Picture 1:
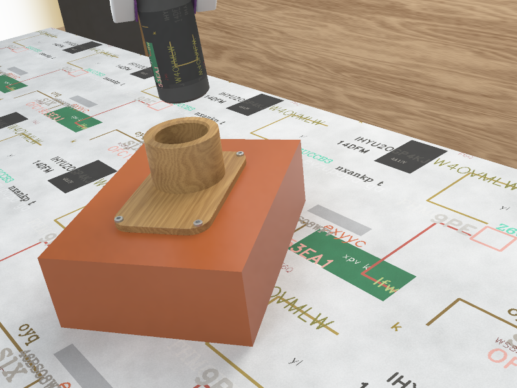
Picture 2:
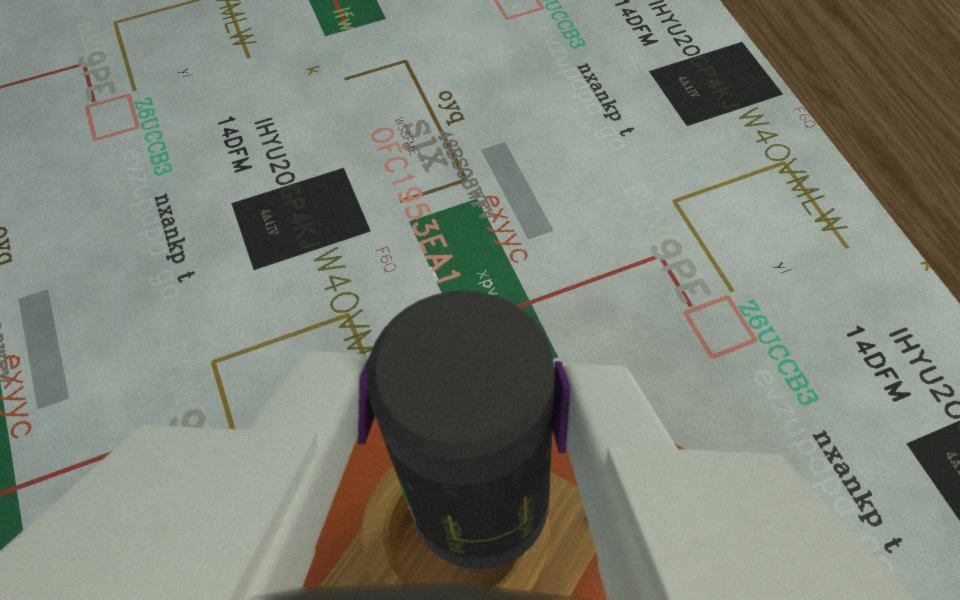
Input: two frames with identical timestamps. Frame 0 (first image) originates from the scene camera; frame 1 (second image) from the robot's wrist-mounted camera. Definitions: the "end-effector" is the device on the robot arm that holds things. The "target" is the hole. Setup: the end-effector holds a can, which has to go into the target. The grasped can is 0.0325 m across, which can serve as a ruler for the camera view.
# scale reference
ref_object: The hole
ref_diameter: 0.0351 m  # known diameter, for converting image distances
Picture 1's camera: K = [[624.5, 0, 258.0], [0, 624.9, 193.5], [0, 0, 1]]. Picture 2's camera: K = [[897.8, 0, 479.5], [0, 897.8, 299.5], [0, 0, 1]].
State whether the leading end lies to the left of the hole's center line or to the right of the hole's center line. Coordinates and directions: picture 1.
right
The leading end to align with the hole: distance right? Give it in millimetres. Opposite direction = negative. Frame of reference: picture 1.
-7
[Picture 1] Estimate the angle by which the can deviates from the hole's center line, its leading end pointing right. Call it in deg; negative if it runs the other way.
3
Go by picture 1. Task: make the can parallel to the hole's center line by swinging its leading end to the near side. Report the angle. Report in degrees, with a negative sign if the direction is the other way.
-1
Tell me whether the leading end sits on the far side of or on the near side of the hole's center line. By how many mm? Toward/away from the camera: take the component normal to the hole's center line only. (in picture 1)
0 mm
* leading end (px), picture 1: (185, 94)
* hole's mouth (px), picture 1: (181, 131)
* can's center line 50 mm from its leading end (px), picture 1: (167, 16)
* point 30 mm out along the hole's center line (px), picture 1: (173, 87)
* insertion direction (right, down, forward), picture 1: [0.11, 0.87, 0.49]
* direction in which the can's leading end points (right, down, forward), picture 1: [0.16, 0.86, 0.48]
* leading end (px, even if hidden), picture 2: (480, 502)
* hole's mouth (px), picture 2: (455, 529)
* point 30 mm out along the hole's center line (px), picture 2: (452, 492)
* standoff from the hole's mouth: 24 mm
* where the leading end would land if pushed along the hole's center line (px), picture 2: (481, 531)
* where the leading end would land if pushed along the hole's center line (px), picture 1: (191, 129)
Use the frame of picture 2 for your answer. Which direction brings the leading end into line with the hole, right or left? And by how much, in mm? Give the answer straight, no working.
left, 7 mm
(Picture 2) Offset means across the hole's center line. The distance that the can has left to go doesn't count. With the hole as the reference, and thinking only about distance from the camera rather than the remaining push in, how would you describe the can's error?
Closer to the camera than the target
